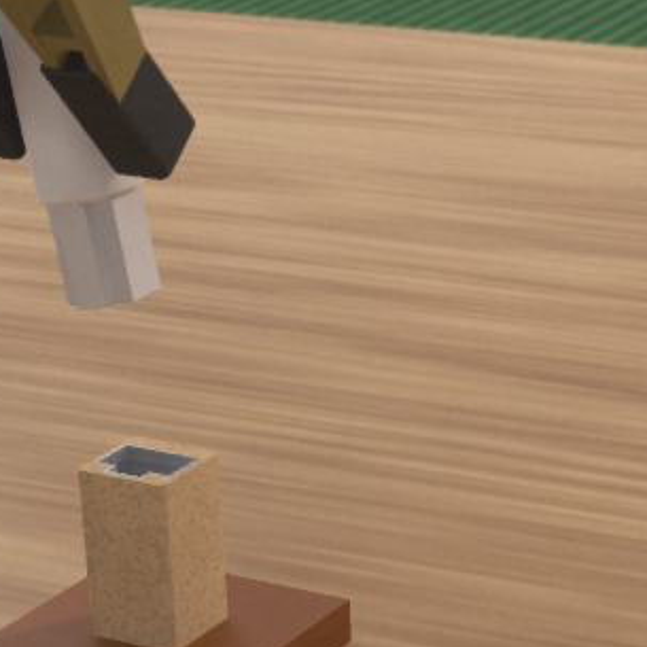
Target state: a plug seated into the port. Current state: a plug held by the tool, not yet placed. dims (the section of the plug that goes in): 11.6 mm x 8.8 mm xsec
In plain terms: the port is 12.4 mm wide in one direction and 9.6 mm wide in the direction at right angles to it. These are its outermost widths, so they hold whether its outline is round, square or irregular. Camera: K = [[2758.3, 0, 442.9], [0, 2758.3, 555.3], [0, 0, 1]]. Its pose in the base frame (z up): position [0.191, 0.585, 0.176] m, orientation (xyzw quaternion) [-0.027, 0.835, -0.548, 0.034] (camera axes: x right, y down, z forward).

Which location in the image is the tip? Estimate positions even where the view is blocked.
(115,297)
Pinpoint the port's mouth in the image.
(147,460)
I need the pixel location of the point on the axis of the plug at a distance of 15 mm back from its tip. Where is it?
(92,193)
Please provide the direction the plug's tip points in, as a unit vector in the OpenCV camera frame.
[0.17, 0.94, 0.31]
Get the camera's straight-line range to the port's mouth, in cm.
39.8 cm
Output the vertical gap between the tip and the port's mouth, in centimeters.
2.4
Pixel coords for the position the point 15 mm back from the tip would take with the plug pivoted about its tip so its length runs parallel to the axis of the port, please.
(107,194)
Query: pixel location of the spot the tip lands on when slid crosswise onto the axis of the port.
(135,299)
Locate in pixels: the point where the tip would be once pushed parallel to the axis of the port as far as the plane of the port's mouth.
(127,459)
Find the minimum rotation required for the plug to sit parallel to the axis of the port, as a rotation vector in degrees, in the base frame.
[-4, -9, 0]
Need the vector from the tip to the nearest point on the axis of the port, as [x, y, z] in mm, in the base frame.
[-3.0, 0.5, 0.0]
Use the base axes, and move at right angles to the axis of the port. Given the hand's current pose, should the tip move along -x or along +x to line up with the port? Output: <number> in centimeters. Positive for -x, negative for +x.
0.3
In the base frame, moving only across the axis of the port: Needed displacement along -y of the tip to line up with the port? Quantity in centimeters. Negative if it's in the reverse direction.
-0.1
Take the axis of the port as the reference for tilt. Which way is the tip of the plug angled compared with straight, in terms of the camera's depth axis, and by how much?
Toward the camera, 6°
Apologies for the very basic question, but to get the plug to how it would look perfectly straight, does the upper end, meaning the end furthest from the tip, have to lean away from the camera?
No
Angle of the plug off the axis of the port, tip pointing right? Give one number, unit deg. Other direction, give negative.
8
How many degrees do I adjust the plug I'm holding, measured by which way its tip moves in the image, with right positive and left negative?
-8°
